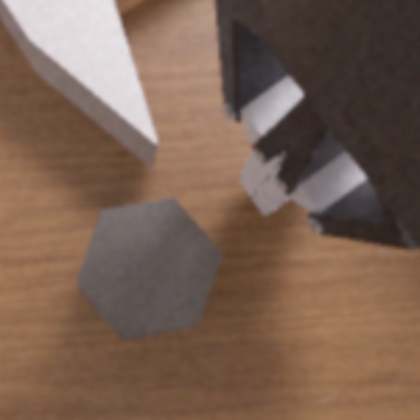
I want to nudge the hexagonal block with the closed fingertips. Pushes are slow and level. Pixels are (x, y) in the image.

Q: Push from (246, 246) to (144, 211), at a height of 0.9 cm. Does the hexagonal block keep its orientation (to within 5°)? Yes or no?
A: No
